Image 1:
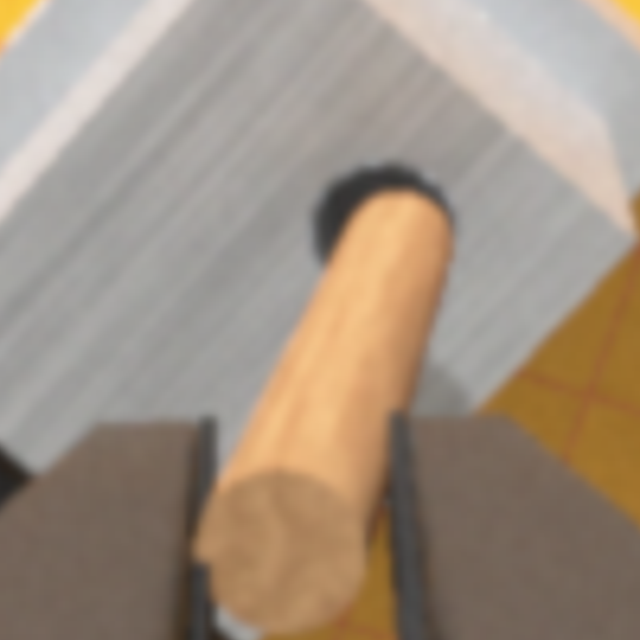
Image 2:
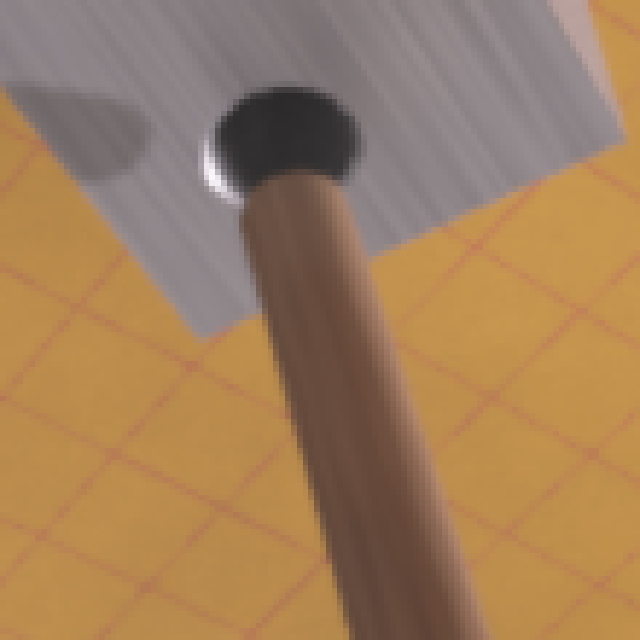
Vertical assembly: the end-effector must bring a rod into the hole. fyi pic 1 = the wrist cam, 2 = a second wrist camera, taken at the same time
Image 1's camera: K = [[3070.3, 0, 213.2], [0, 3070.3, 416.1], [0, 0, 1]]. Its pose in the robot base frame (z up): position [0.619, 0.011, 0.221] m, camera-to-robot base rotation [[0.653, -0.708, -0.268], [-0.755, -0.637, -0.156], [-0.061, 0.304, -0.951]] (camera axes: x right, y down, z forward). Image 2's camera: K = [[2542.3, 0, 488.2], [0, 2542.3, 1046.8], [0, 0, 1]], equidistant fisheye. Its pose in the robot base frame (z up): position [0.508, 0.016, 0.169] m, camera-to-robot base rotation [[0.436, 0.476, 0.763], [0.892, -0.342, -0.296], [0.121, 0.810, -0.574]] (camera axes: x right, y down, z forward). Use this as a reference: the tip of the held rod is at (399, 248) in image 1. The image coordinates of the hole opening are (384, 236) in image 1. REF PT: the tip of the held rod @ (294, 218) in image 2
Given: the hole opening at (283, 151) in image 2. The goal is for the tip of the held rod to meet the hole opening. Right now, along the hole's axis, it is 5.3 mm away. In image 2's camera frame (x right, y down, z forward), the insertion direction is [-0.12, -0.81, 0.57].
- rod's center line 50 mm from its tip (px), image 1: (317, 458)
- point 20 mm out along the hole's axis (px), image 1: (381, 331)
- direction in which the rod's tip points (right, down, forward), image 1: [0.13, -0.22, 0.97]
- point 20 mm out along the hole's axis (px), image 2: (307, 366)
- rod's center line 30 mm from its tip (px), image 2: (398, 563)
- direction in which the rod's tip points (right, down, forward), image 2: [-0.22, -0.78, 0.59]
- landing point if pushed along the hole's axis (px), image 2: (288, 166)
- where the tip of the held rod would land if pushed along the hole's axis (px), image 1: (399, 225)
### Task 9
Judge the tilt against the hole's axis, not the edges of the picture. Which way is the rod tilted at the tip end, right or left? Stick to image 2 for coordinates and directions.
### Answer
Left
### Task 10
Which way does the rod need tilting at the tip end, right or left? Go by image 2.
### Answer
Right
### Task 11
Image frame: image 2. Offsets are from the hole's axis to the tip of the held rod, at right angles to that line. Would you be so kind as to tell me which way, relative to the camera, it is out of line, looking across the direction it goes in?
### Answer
Away from the camera
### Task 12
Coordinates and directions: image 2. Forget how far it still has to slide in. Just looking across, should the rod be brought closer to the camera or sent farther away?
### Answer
closer
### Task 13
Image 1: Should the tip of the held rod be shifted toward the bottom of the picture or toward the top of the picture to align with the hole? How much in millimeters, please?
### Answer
down, 0.7 mm
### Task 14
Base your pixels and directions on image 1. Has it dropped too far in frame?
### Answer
No
